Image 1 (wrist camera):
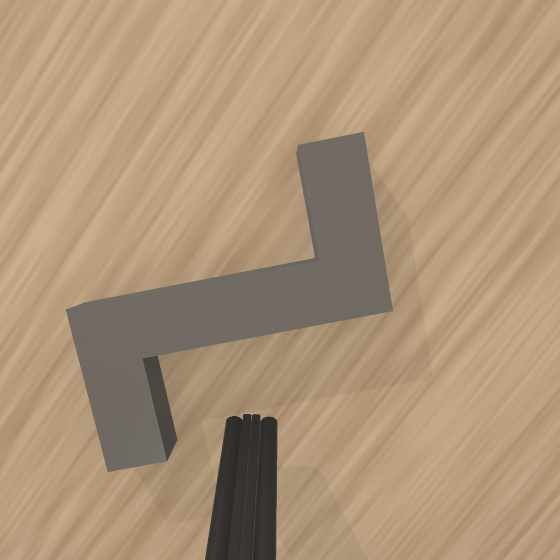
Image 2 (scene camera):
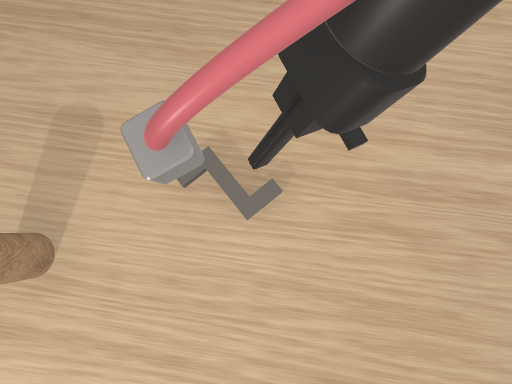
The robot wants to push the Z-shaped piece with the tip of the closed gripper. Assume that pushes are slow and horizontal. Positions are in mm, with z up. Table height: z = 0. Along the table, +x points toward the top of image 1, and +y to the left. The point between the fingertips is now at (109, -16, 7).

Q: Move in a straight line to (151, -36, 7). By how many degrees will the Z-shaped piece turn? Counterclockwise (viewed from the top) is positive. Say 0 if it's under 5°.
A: 16
